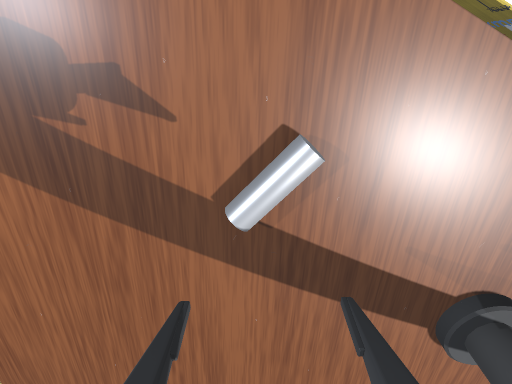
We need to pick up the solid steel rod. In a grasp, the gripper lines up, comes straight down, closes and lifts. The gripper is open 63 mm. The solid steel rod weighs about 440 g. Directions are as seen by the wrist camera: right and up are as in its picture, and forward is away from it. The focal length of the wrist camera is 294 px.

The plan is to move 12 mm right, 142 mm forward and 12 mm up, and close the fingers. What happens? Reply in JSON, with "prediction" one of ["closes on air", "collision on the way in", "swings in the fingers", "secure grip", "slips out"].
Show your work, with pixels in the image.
Open fingertips: (239, 231) and (309, 229)
Their height above the table: 11 mm
Way in: clear.
Between the pads: nothing. They close 3 mm to the side of it.
Answer: {"prediction": "closes on air"}

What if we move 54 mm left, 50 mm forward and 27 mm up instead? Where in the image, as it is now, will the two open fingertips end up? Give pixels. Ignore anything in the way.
(117, 226) and (223, 223)

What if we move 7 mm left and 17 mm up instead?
(173, 262) and (322, 258)

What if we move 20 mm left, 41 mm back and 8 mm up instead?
(89, 330) and (312, 325)

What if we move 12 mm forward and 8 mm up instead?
(196, 276) and (332, 272)
